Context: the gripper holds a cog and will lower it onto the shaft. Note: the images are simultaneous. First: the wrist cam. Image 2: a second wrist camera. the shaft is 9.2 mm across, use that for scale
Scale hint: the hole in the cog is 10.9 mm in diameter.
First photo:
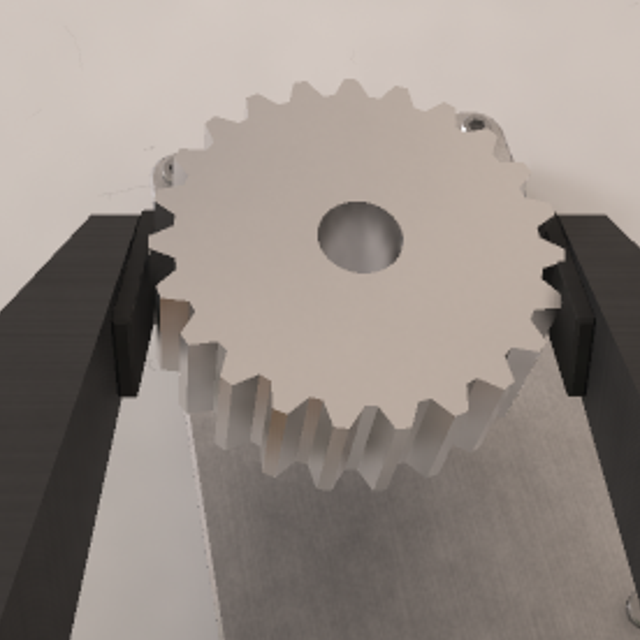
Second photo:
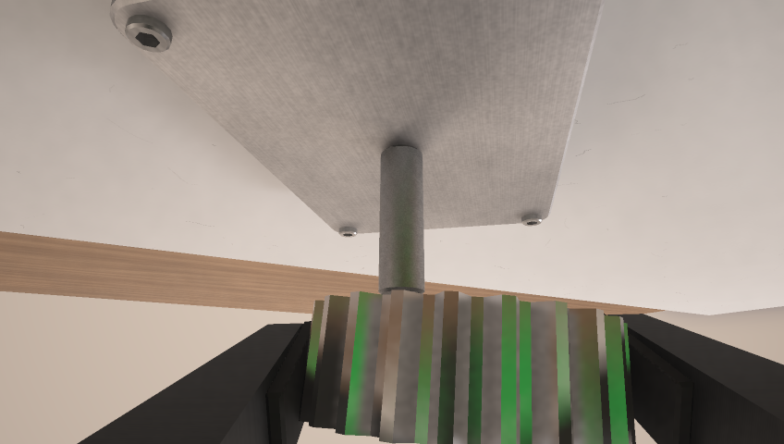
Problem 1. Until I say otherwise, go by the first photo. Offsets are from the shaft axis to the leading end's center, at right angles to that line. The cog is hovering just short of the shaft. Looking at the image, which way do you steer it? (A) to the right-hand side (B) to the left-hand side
A
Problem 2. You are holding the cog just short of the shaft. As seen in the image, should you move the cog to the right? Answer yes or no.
Yes
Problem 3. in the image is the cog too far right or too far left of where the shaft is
too far left
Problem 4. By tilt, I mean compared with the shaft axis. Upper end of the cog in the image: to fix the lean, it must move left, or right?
left
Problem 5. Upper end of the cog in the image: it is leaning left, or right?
right
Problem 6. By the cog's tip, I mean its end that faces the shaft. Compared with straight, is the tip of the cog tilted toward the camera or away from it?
The tip is tilted 2° toward the camera.
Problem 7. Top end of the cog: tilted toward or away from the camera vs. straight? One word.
away
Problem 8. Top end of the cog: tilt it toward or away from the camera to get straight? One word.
toward
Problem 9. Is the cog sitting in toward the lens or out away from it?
in
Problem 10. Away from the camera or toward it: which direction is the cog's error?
Toward the camera.
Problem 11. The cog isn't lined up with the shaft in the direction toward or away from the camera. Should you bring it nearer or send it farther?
Farther
